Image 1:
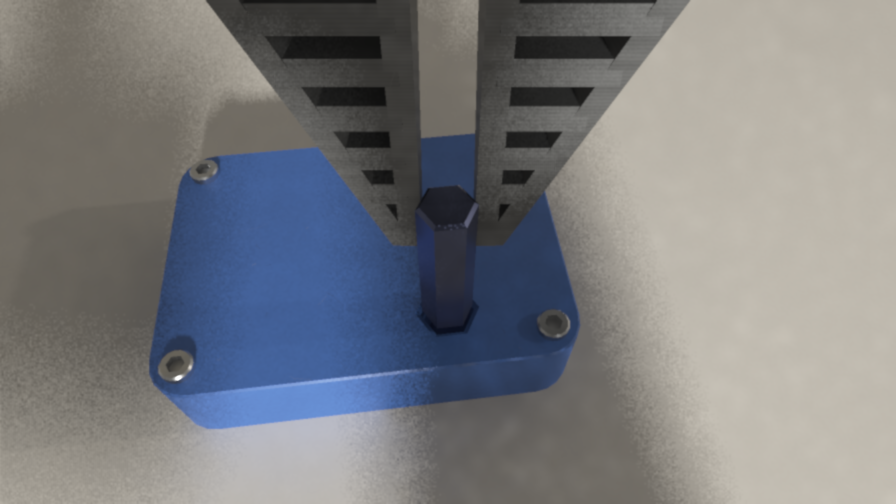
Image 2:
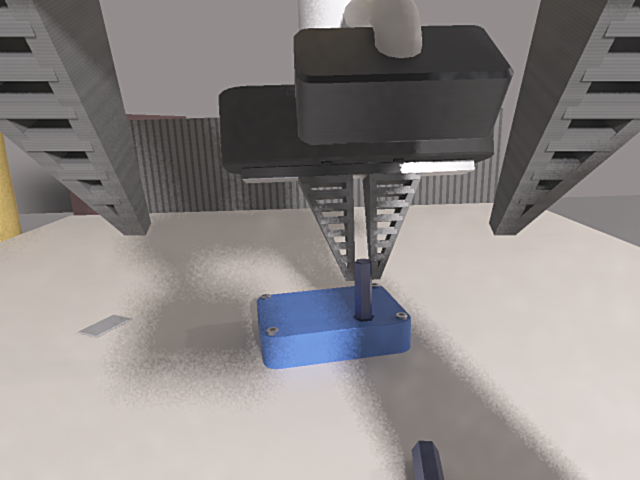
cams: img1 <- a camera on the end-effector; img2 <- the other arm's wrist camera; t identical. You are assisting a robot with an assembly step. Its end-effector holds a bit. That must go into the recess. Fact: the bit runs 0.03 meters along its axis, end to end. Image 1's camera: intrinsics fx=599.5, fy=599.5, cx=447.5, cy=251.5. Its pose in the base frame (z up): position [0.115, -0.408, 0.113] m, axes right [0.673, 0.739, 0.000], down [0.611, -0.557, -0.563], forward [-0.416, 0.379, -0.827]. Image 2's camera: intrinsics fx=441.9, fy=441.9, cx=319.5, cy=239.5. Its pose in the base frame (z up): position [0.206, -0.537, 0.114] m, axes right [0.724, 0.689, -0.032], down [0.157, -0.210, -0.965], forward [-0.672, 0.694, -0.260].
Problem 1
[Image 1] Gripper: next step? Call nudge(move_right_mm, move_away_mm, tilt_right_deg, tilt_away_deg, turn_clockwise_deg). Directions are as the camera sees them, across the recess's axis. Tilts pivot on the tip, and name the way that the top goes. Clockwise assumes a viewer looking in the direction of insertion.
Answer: nudge(0.0, -0.2, 0, 0, 0)
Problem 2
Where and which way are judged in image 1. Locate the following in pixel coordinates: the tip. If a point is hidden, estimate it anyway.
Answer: (447, 308)
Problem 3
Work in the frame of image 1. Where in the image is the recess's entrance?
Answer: (447, 310)
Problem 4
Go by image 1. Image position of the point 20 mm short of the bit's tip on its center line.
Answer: (447, 246)
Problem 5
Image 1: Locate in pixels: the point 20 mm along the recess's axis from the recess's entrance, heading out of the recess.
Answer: (447, 247)
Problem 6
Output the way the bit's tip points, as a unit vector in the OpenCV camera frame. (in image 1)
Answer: [0.00, 0.56, 0.83]
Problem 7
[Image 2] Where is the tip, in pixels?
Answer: (363, 316)
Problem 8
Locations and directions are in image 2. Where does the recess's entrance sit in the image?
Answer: (363, 317)
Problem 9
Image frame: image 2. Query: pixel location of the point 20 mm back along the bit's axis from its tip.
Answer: (363, 279)
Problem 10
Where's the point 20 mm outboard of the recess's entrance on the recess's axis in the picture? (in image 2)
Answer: (363, 280)
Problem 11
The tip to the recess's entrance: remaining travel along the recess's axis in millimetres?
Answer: 0.2 mm
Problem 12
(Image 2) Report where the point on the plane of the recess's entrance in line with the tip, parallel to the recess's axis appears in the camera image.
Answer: (363, 316)
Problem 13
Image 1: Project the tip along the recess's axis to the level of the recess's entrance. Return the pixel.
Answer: (447, 309)
